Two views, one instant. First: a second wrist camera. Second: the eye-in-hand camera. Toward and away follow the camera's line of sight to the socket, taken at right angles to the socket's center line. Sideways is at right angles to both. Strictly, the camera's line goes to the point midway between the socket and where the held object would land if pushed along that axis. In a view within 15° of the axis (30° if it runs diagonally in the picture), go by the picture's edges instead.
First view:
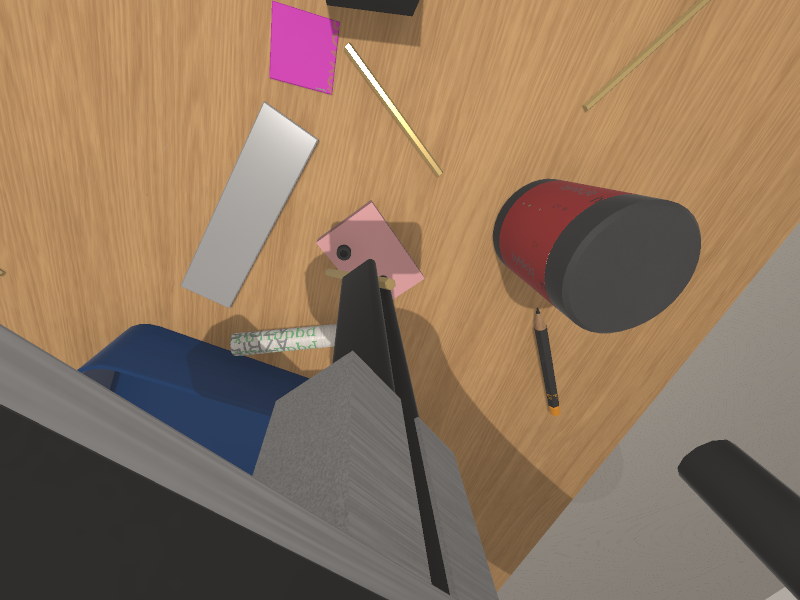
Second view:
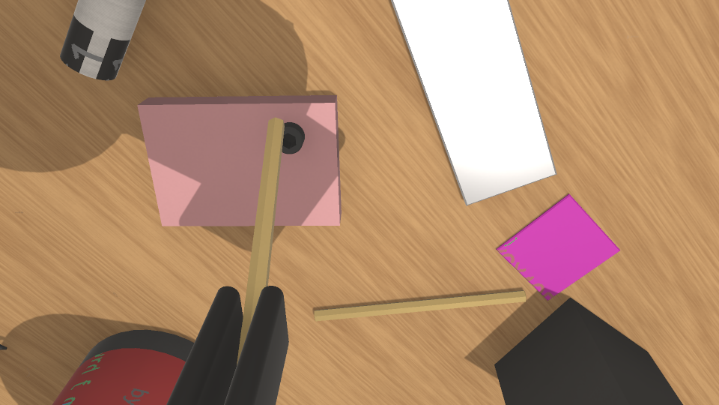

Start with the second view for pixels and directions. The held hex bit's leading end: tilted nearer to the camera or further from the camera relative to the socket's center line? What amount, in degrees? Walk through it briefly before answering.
If it were straight, the held hex bit would be seen about 20° from end-on
It's seen about 45° from end-on
Its tail end leans 45 - 20 = 25° further from the camera, so its leading end points nearer to the camera
=> Nearer, 25°
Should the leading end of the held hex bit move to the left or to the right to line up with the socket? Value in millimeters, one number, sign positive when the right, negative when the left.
5.2
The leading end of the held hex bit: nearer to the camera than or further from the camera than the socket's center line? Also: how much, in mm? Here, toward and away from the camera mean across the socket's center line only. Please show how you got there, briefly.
The second view: leading end at (276, 122), socket at (288, 141)
The first view: leading end at (328, 272), socket at (343, 253)
Let g be the gap along the axis, d the offset away from the second view's camera, and s the offset to the right in the second view
s ≈ -5.2 mm
In the second view it looks -3.2 mm out along the axis: 0.36 g + 0.93 d + 0.04 s = -3.2
In the first view it looks 11.7 mm out along the axis: 0.32 g - 0.26 d - 0.91 s = 11.7
Solving: g = 14.6 mm, d = -8.9 mm
=> Nearer, 8.9 mm
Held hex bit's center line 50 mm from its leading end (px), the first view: (360, 278)
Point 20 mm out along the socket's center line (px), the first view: (342, 265)
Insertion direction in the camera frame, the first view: [-0.12, -0.45, 0.89]
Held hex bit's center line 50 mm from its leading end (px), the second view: (257, 290)
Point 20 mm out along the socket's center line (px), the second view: (277, 166)
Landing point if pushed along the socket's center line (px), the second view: (284, 107)
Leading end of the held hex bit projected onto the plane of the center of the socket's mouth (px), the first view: (330, 263)
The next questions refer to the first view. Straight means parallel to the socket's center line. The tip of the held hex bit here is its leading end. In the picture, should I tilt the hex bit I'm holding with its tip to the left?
No
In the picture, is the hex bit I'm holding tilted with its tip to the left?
Yes
